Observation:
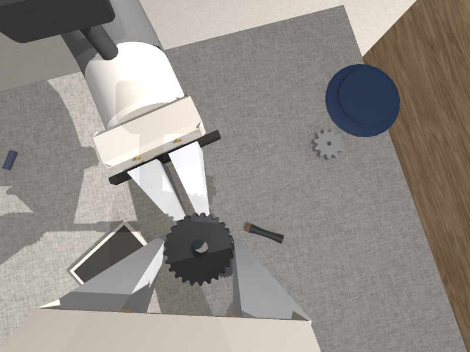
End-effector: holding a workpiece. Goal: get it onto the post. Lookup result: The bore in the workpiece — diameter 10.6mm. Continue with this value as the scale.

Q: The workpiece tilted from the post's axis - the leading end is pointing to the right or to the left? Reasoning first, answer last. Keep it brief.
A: Leading end at (201, 244)
10 mm back along its center line: (200, 246)
If it were straight, that would be at (199, 246)
The difference has a component of 0.9 px to the right
At about 1.6 px/mm, that's 0.9 / 1.6 = 0.6 mm
Its back end leans asin(0.6 / 10) = 3° that way, so its leading end points to the left
So: left
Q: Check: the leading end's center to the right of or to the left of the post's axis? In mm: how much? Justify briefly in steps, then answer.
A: Leading end at (201, 244), post at (195, 242)
Gap along the axis ≈ 4.2 mm
Pushed straight on, it lands at (202, 243)
Its miss has a component of 6.7 px to the right
Scale that way ≈ 1.47 px/mm
Offset = 6.7 / 1.47 = 4.6 mm
So: right, 4.6 mm
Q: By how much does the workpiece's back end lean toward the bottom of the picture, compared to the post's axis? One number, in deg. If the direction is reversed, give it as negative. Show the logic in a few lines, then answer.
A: Leading end at (201, 244)
10 mm back along its center line: (200, 246)
If it were straight, that would be at (199, 246)
The difference has a component of 0.0 px toward the bottom of the picture
At about 1.65 px/mm, that's 0.0 / 1.65 = 0.0 mm
Its back end leans asin(0.0 / 10) = 0° that way
So: 0
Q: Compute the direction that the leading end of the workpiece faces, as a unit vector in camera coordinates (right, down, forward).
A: [-0.07, 0.14, 0.99]
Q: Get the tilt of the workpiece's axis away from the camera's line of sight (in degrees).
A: 9 degrees
